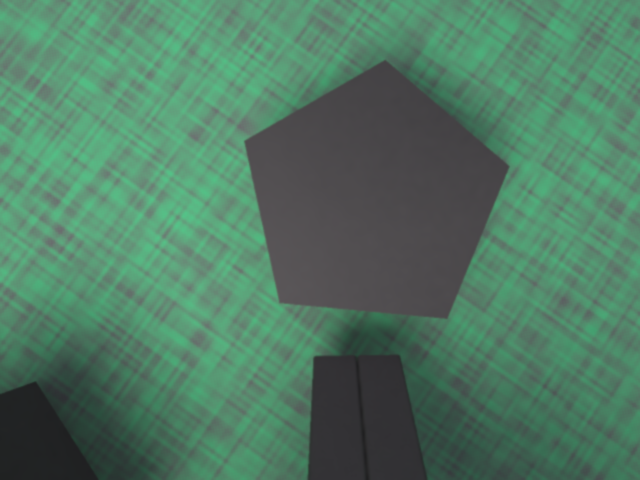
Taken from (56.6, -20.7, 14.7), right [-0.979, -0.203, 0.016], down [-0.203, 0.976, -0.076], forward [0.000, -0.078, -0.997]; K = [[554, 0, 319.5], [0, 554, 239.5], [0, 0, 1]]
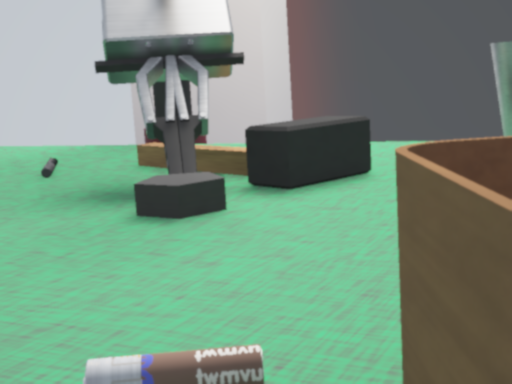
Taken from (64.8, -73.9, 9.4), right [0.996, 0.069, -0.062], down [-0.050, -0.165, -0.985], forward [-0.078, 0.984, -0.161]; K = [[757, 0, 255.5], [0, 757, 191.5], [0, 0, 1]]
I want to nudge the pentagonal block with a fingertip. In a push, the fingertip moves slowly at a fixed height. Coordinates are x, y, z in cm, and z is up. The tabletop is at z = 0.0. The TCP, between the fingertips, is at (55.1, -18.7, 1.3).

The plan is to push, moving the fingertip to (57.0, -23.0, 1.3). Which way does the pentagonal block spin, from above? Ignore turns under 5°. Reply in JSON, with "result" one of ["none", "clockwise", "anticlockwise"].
{"result": "clockwise"}

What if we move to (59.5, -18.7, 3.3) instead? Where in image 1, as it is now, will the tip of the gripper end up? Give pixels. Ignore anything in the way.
(148, 349)
